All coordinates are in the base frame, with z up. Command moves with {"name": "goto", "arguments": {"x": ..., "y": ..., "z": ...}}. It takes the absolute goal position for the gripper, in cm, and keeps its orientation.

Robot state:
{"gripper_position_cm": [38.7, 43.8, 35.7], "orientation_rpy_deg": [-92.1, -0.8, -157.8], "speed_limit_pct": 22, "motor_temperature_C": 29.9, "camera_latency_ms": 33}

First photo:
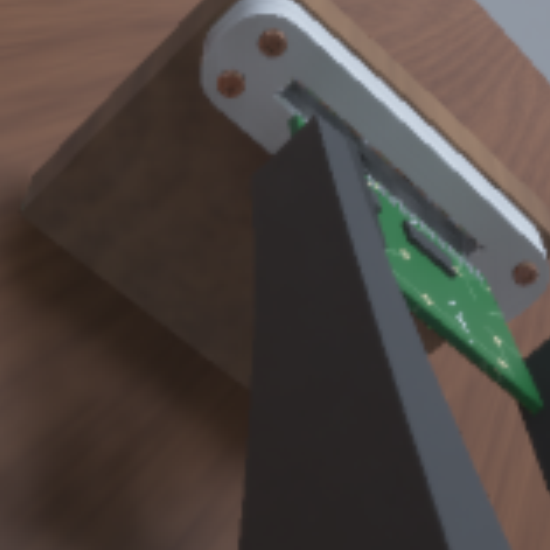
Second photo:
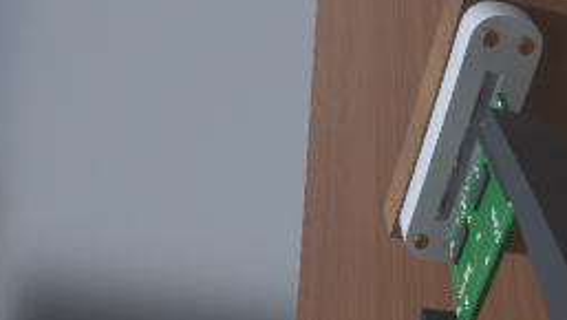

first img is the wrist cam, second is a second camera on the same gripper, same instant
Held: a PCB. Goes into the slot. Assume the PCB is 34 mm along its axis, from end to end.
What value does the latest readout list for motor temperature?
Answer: 29.9 C
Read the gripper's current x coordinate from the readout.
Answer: 38.7
